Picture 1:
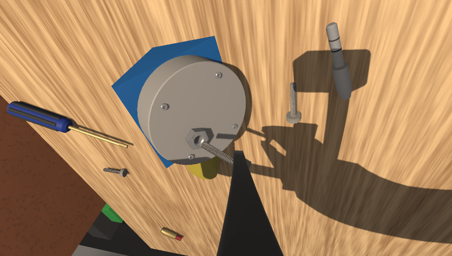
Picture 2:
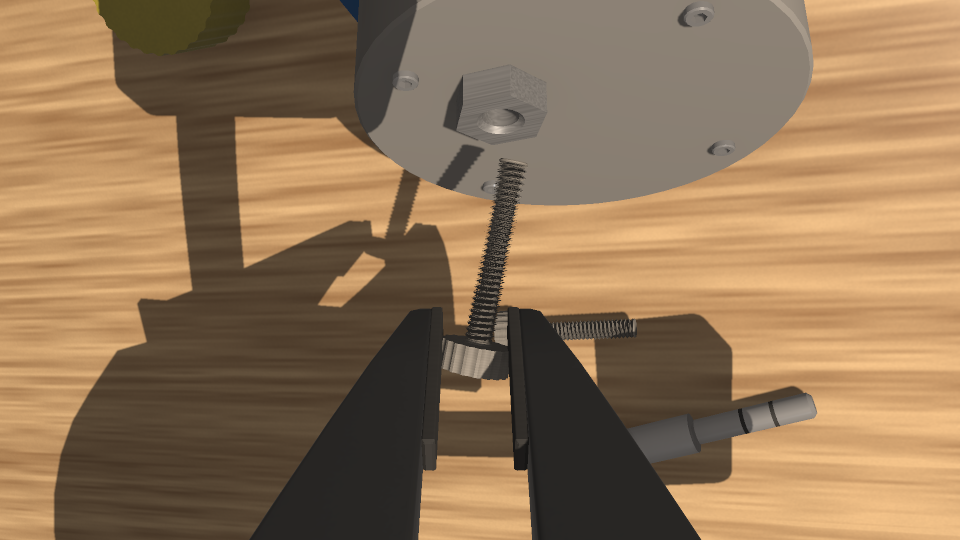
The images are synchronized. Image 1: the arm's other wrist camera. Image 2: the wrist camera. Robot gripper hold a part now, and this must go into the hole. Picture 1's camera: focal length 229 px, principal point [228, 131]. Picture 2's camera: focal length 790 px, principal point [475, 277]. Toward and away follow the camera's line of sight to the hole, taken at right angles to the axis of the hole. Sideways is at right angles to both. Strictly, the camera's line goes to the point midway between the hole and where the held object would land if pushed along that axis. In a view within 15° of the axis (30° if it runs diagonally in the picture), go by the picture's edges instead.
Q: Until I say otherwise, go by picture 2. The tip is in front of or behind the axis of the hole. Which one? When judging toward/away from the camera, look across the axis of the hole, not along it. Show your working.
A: Picture 2: tip at [513, 161], hole at [500, 121]
Picture 1: tip at [202, 143], hole at [199, 140]
Let g be the gap along the axis, d the offset away from picture 2's camera, and s the offset to the right in picture 2
s ≈ 2.1 mm
In picture 2 it looks 6.3 mm out along the axis: 0.86 g + 0.51 d = 6.3
In picture 1 it looks 0.1 mm across the axis (down is positive): -0.81 d - 0.58 s = 0.1
Solving: g = 8.3 mm, d = -1.6 mm
=> In front

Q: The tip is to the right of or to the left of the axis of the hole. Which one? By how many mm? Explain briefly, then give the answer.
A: Tip at [513, 161], hole at [500, 121]
Gap along the axis ≈ 8.3 mm
Pushed straight in, it lands at [513, 116]
Its miss has a component of 12.4 px to the right
Scale that way ≈ 5.99 px/mm
Offset = 12.4 / 5.99 = 2.1 mm
=> Right, 2.1 mm

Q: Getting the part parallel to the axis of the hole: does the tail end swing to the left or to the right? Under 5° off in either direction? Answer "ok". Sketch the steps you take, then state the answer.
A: Tip at [513, 161]
30 mm back along its center line: [478, 340]
If it were straight, that would be at [517, 339]
The difference has a component of 40.1 px to the left
At about 6.35 px/mm, that's 40.1 / 6.35 = 6.3 mm
Its tail end leans asin(6.3 / 30) = 12° that way, so its tip points to the right
=> Right

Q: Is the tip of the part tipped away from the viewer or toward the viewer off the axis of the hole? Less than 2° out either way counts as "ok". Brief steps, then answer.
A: If it were straight, the part would be seen about 62° from end-on
It's seen about 85° from end-on
Its tail end leans 85 - 62 = 23° away from the viewer, so its tip points toward the viewer
=> Toward
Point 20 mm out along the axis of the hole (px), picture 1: [213, 154]
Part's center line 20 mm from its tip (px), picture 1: [226, 158]
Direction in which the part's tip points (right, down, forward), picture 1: [-0.82, -0.45, 0.34]
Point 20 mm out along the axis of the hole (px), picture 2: [502, 231]
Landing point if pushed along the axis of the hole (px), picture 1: [196, 138]
